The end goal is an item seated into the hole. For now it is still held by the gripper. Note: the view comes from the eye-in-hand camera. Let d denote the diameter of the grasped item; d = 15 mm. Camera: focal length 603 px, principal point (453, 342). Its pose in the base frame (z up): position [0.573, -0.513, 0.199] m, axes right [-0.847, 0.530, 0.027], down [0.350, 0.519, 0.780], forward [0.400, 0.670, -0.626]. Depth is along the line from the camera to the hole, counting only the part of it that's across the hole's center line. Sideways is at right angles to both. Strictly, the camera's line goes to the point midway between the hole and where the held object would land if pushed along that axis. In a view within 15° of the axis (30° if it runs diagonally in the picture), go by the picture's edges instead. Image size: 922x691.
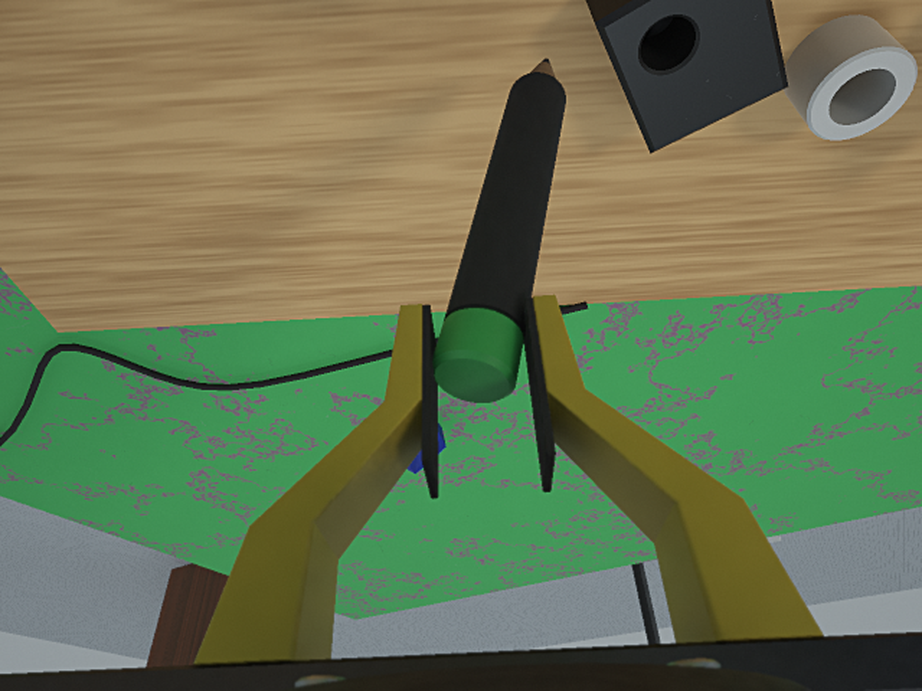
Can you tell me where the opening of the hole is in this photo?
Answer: (668, 46)
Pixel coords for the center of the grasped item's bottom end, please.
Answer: (546, 60)
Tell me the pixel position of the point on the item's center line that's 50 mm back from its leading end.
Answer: (521, 166)
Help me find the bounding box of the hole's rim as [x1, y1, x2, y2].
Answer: [641, 18, 696, 72]
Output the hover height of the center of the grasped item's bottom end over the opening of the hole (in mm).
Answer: 6.4 mm
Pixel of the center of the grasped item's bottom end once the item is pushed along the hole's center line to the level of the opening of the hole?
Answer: (543, 49)
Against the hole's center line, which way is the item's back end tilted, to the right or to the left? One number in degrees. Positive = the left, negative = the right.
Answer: +12
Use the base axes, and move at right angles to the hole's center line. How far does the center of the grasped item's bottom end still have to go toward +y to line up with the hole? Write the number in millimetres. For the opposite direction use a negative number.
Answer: +18.6
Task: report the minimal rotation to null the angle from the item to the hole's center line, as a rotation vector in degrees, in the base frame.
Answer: [-6, -12, 0]
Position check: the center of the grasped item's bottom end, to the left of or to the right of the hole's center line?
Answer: left
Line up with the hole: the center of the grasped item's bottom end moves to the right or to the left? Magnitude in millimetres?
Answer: right, 31.5 mm
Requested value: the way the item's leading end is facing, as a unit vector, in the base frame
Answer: [-0.20, 0.11, -0.97]
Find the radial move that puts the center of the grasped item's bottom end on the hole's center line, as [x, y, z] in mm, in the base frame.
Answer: [-31.0, 18.6, 0.0]
